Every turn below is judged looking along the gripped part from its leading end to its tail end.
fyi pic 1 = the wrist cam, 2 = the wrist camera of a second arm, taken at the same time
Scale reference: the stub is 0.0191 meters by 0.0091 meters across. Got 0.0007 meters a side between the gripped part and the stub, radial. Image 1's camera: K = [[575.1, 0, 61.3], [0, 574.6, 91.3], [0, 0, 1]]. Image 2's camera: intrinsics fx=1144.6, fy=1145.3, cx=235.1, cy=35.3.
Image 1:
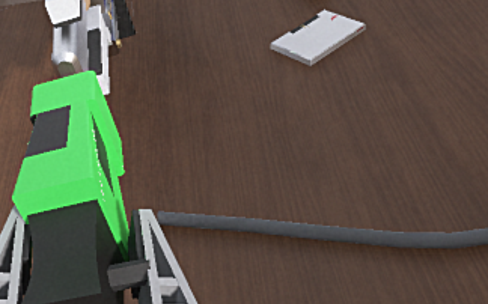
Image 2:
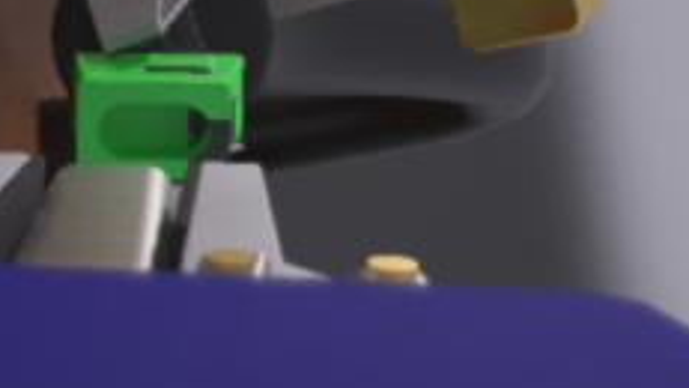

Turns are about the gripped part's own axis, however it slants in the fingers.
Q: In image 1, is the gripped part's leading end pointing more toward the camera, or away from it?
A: Away
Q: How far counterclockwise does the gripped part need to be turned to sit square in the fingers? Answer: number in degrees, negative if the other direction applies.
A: 20.9
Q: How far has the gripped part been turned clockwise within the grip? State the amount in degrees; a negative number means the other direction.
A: 20.9
